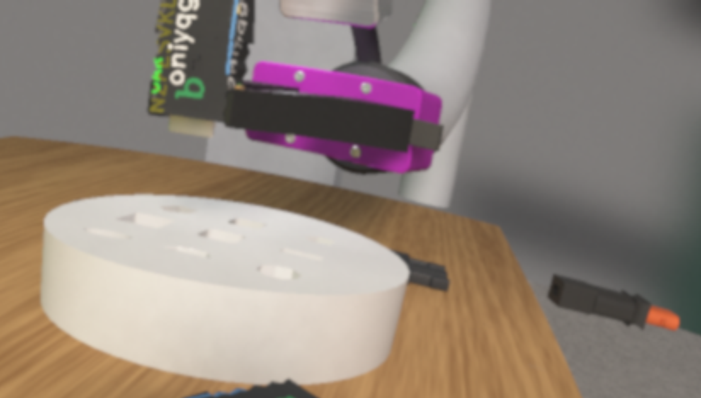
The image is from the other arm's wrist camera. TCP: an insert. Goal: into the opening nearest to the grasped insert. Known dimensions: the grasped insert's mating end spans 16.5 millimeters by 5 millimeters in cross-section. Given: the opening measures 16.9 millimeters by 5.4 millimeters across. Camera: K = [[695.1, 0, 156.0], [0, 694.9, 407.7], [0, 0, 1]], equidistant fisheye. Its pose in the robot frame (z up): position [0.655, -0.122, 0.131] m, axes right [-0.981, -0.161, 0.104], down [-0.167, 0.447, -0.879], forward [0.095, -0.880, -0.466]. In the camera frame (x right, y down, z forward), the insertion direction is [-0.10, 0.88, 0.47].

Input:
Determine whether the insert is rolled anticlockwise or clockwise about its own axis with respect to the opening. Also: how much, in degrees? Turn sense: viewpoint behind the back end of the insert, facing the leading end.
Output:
clockwise, 3°

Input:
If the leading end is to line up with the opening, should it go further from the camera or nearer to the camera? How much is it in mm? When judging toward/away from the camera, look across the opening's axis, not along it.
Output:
Can't tell exactly from this view: probably between 3 mm nearer and 7 mm further. I'd look again from closer, or from another side.

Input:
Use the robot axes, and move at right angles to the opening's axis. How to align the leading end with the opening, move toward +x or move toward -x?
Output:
-x

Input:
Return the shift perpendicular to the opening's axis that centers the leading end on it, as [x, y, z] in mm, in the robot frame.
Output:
[-3.8, 1.6, 0.0]

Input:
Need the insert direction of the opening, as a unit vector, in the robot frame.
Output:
[0.00, 0.00, -1.00]

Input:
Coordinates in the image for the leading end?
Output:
(192, 134)

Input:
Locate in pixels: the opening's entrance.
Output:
(189, 251)

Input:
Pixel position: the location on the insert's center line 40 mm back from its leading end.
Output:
(207, 16)

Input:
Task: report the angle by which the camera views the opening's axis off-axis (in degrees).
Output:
75°

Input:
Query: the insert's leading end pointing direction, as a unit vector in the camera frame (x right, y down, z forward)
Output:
[-0.10, 0.88, 0.47]

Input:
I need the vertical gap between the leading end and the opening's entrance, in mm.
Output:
40 mm

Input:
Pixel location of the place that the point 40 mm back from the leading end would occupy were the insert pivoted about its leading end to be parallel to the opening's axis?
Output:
(207, 16)

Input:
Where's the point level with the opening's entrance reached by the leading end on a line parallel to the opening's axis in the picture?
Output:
(179, 248)

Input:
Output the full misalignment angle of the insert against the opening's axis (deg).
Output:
0°
